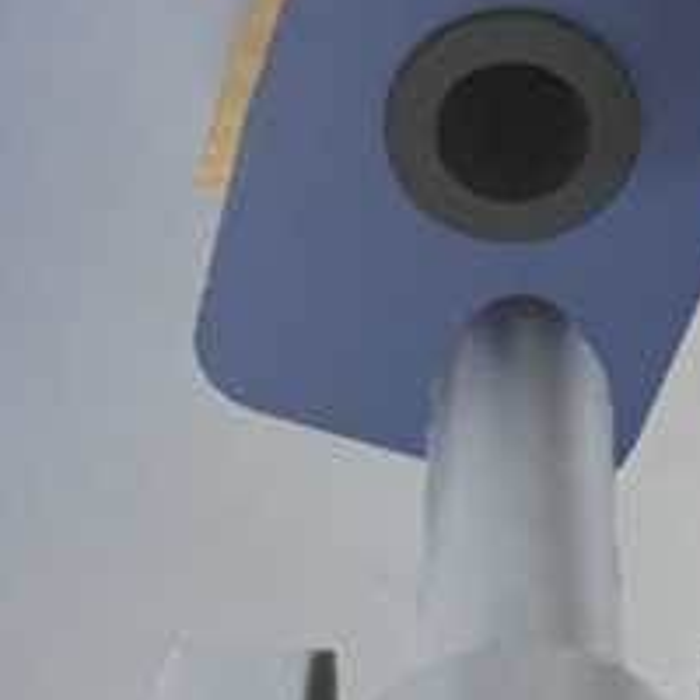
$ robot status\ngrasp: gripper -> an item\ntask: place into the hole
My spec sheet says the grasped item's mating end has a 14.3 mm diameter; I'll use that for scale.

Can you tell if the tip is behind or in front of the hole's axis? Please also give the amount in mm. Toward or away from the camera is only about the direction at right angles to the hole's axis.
4.2 mm behind
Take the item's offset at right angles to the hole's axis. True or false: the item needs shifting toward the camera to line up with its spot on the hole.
True
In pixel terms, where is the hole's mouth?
(512, 133)
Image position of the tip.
(520, 343)
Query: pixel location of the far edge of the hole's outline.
(512, 202)
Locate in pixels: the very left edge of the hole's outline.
(433, 132)
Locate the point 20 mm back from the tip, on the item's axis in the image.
(520, 481)
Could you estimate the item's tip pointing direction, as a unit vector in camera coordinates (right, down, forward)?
[0.00, -0.46, 0.89]
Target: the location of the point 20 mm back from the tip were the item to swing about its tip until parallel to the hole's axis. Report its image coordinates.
(520, 482)
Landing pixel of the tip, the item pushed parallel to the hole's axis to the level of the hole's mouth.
(520, 173)
